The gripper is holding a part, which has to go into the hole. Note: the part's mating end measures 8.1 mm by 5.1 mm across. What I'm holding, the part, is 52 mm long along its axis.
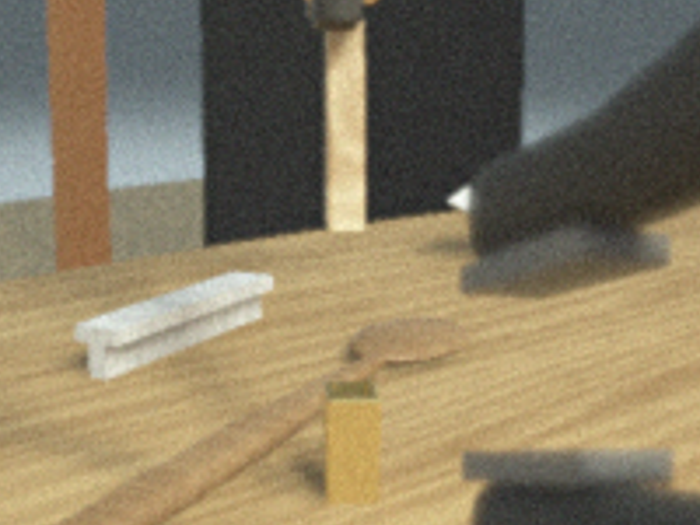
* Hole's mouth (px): [352, 390]
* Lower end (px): [344, 229]
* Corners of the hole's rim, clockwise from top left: [332, 382], [368, 382], [373, 397], [335, 398]
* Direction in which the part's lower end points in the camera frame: [0.01, 0.98, 0.22]
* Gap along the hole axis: 29.2 mm

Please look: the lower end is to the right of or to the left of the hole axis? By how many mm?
Left, 1.5 mm

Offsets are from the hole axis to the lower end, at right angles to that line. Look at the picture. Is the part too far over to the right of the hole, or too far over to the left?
left

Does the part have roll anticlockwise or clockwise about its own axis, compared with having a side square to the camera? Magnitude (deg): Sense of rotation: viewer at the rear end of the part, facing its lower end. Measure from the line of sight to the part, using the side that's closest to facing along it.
Can't tell exactly from this view: somewhere between 8° clockwise and 23° anticlockwise. A closer look or another angle would help.

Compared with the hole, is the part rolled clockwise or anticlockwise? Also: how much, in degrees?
Hard to tell from this view: probably between 12° clockwise and 19° anticlockwise. I'd look again from closer, or from another side.

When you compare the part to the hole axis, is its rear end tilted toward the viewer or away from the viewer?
Away

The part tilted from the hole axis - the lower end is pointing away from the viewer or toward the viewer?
Toward

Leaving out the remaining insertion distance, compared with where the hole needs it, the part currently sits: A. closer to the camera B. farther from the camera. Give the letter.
A
